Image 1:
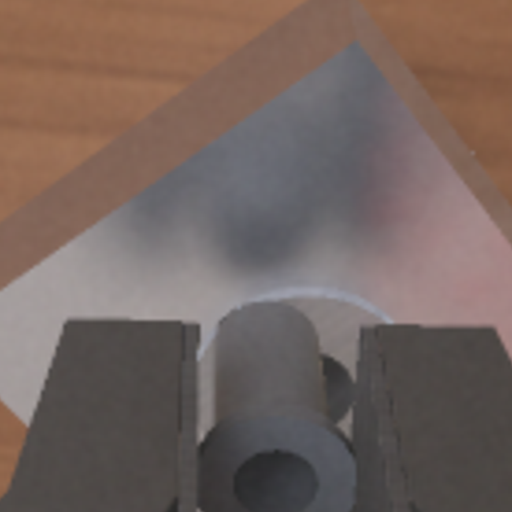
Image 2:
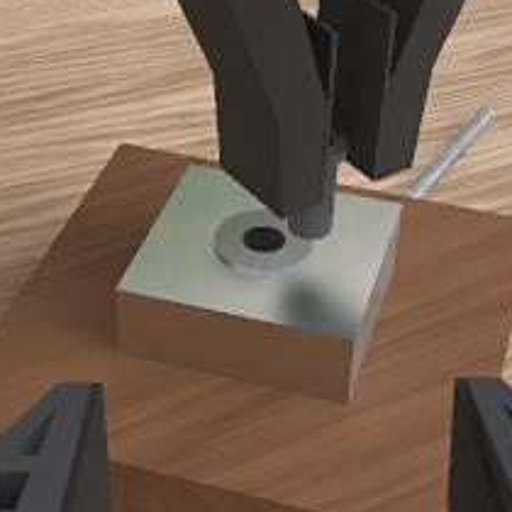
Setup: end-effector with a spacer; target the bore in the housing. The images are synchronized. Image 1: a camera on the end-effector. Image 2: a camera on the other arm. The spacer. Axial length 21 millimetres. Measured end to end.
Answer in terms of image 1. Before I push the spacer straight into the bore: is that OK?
No. Move the spacer 3.2 mm right and 10.6 mm to the far side. Then slide it straight in.
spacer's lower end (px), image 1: (266, 346)
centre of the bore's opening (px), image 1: (304, 393)
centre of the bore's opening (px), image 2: (263, 239)
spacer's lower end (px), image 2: (309, 226)
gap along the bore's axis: 8.2 mm
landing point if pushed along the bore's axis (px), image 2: (307, 256)
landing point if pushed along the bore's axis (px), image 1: (263, 302)

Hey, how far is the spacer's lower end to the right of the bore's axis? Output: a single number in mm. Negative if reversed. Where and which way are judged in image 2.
+9.8
